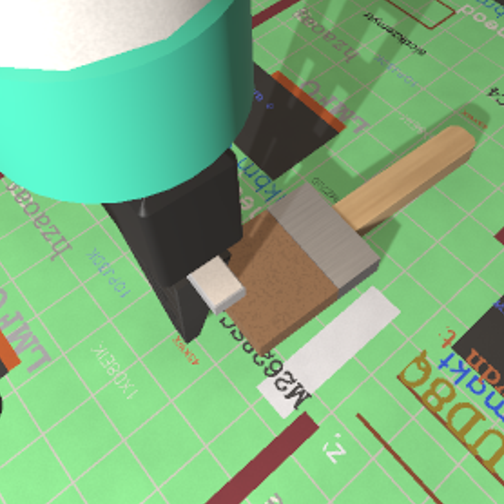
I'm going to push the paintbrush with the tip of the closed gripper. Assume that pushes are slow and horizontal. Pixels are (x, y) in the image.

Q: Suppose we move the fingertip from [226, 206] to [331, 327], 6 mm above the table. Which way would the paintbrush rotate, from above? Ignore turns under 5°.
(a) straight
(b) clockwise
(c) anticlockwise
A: c
